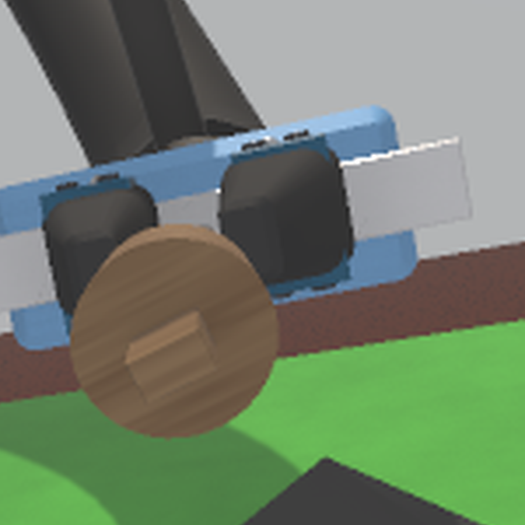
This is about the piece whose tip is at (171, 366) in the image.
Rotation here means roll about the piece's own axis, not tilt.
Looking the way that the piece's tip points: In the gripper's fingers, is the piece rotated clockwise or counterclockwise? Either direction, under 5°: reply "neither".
Clockwise
